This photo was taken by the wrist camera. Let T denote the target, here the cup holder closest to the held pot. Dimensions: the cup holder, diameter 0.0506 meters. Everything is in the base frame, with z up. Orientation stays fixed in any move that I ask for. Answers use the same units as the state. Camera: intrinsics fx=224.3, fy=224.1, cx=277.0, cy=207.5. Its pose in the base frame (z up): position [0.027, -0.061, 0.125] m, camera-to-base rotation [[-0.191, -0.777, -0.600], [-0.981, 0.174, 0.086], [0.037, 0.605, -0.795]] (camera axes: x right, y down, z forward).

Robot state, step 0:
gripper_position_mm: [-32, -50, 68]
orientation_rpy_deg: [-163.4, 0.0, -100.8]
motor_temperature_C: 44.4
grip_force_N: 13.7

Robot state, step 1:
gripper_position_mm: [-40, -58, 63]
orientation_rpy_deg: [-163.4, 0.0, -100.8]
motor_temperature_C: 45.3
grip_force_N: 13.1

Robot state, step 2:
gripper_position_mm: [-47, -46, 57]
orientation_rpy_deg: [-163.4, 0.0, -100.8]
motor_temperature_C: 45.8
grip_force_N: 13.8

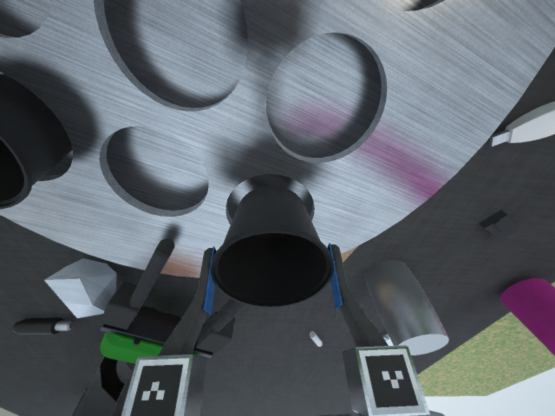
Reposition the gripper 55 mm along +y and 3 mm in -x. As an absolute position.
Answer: [-50, 9, 57]

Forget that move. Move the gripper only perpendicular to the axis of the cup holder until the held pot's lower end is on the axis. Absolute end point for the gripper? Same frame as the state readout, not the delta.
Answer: [-50, -45, 57]

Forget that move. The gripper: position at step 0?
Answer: [-32, -50, 68]
